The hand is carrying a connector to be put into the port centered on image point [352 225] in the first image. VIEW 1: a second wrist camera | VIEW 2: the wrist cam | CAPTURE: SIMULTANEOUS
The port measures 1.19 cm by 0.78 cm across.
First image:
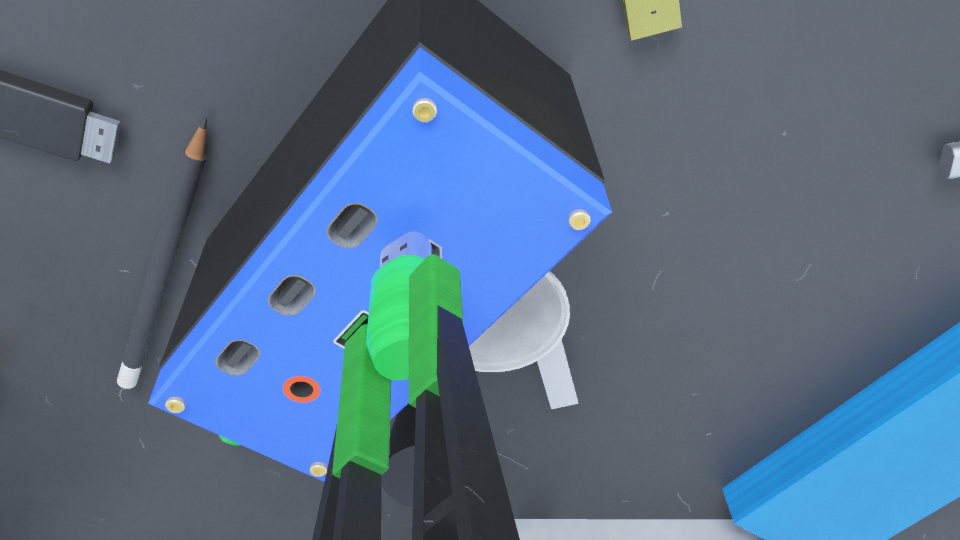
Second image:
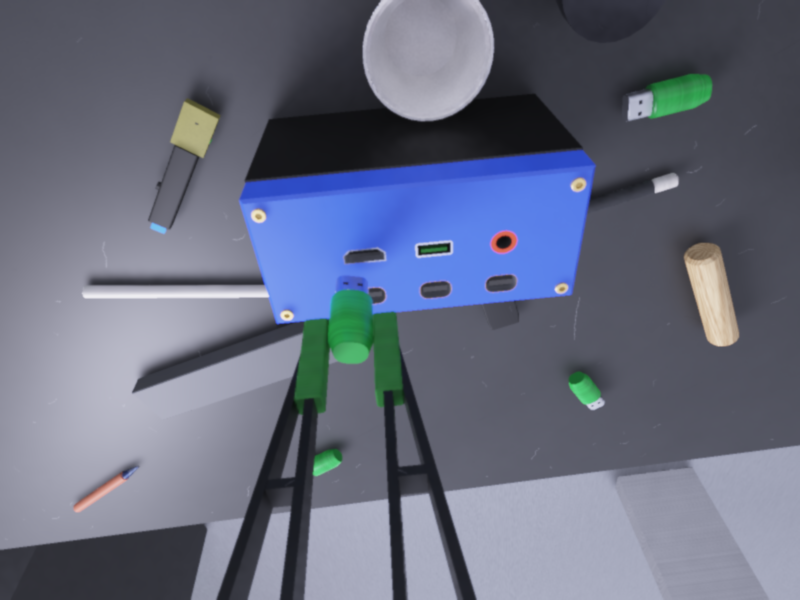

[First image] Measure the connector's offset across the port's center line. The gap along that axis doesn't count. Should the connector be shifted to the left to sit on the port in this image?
Yes
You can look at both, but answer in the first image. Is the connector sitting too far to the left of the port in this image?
No
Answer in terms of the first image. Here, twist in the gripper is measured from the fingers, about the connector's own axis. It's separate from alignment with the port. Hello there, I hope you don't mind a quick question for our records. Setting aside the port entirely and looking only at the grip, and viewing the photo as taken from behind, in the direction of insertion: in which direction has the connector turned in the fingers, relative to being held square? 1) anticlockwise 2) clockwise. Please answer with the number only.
2
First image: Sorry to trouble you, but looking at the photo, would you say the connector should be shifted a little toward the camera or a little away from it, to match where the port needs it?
toward
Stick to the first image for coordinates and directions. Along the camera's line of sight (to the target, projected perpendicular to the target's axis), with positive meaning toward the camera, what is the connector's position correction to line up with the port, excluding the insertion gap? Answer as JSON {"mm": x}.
{"mm": 1.2}
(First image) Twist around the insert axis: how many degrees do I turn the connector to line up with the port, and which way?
14°, counterclockwise
